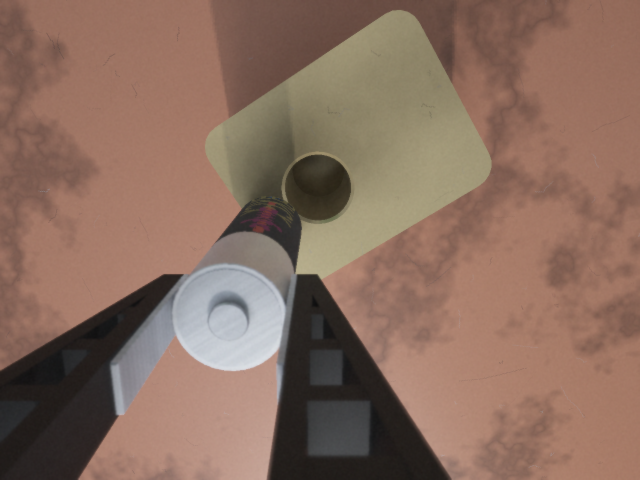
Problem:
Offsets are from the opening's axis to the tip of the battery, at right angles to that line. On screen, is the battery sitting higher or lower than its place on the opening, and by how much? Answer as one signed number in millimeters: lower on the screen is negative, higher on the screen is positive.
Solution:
-12.2 mm
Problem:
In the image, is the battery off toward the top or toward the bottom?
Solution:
Bottom
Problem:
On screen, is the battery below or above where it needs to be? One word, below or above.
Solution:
below
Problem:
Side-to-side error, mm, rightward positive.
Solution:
-15.6 mm
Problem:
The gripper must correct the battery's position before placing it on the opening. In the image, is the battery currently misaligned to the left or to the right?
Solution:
To the left
